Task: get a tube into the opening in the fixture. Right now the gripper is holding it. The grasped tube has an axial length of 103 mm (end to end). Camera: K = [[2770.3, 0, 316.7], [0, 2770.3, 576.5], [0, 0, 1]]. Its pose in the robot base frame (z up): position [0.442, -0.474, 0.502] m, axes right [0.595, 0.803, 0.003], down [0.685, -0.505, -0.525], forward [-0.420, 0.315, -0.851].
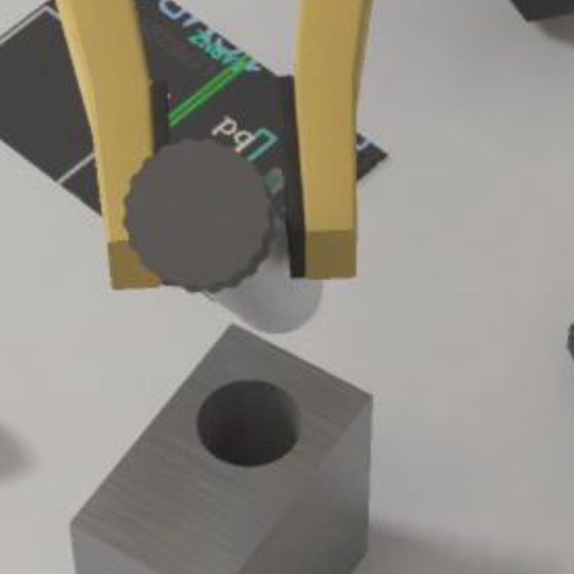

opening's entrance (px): (249, 423)
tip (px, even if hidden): (277, 288)
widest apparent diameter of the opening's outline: 106 px
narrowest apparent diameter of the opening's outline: 87 px
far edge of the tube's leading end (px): (273, 246)
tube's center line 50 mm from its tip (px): (242, 256)
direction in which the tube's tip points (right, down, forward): [0.09, -0.01, 1.00]
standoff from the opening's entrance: 39 mm
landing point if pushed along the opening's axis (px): (279, 422)

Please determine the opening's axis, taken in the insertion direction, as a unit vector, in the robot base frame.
[0.00, 0.00, -1.00]

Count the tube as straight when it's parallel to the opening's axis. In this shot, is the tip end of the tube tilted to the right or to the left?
It's tilted to the right.

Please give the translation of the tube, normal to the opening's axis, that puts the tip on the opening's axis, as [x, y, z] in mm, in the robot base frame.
[-3.0, -4.4, 0.0]

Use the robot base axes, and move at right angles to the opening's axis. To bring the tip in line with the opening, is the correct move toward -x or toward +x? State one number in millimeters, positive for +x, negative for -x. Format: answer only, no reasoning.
-3

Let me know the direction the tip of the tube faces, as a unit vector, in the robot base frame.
[-0.37, 0.39, -0.84]

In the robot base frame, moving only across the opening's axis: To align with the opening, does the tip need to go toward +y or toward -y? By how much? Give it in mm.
-y, 4 mm

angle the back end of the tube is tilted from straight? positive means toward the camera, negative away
+32°
